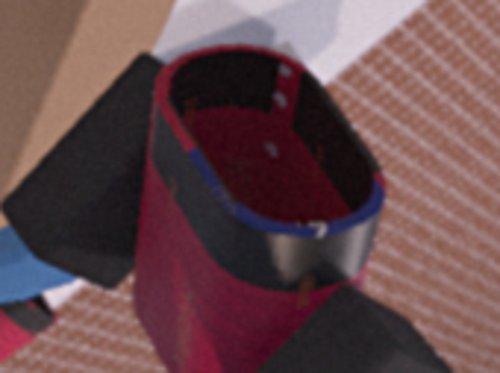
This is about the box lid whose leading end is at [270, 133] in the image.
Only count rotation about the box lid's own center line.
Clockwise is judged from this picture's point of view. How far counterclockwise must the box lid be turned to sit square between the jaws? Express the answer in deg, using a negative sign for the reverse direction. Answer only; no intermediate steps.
7
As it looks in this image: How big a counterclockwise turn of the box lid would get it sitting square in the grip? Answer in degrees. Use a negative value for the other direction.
7
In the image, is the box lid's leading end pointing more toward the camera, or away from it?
toward
